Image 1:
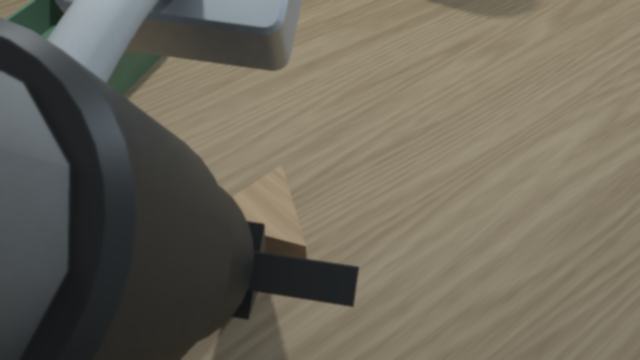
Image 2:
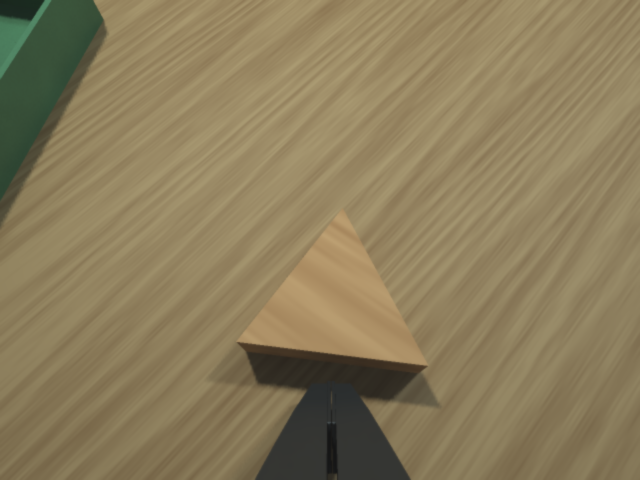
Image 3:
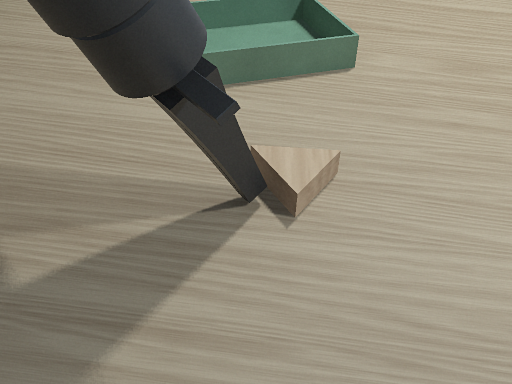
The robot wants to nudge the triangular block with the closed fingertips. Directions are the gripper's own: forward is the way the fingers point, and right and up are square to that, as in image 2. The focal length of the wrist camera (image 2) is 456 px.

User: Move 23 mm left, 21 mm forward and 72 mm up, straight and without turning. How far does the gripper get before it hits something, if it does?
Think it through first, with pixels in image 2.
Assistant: Path of the gripper's tip: [331, 403] to [263, 185]
Height above the table: 5 mm to 25 mm
After 9 mm, a finger hits the triangular block at [325, 355].
Answer: About 9 mm

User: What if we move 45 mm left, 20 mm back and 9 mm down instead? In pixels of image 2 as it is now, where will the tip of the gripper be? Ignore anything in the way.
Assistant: [179, 466]
